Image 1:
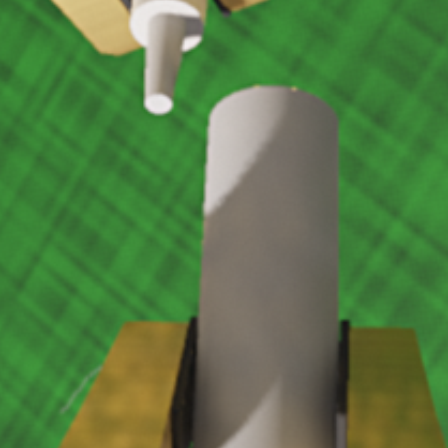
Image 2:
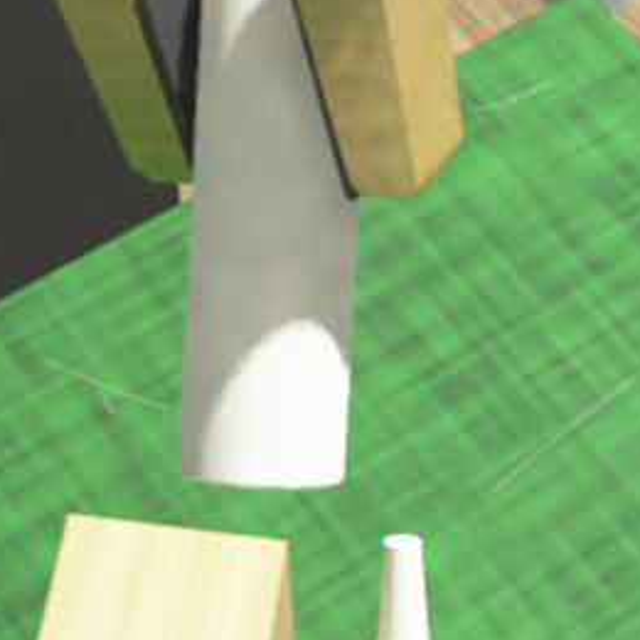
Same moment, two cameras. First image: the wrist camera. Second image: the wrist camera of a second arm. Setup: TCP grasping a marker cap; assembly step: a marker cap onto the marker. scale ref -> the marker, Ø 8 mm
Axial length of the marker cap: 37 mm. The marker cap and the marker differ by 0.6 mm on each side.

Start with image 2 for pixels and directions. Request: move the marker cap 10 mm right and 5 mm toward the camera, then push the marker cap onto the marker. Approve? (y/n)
No. Tilt the marker cap's back end 4 deg left and 7 deg toward the camera, pivoting on its leading end. Then make that move, and slide it straight on.
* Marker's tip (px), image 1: (158, 103)
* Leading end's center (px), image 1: (274, 122)
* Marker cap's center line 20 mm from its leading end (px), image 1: (268, 315)
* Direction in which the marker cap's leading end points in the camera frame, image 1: [0.03, -0.79, 0.62]
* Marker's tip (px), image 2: (402, 541)
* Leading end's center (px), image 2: (260, 478)
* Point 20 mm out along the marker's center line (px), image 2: (401, 257)
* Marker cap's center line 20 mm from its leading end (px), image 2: (276, 198)
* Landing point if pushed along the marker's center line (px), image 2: (261, 524)
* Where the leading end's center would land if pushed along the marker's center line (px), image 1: (275, 94)
